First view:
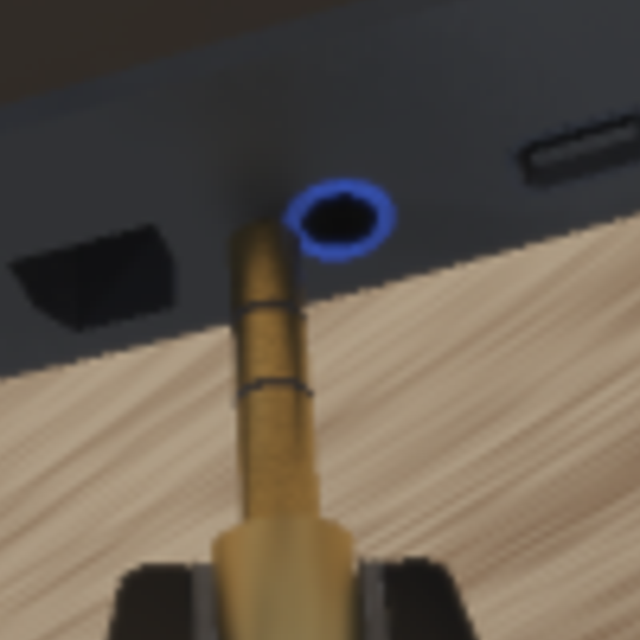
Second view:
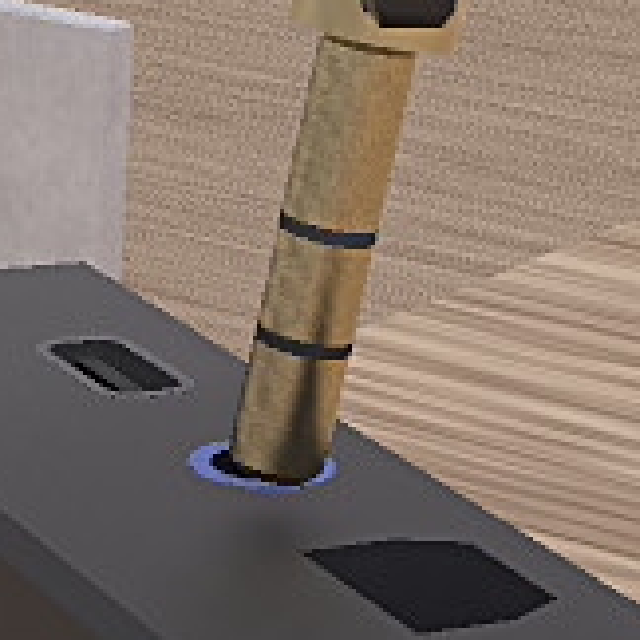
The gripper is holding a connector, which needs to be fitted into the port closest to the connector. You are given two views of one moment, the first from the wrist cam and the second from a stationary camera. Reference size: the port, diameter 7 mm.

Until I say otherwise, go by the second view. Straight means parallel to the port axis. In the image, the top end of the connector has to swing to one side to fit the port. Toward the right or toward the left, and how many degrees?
Toward the left, 8°

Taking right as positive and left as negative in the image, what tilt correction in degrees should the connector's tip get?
8°

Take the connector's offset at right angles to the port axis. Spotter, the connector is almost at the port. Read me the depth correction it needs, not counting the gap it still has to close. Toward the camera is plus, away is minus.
-7.0 mm

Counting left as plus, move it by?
0.8 mm

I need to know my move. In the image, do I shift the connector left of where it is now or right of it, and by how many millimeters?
Left of it, 0.8 mm
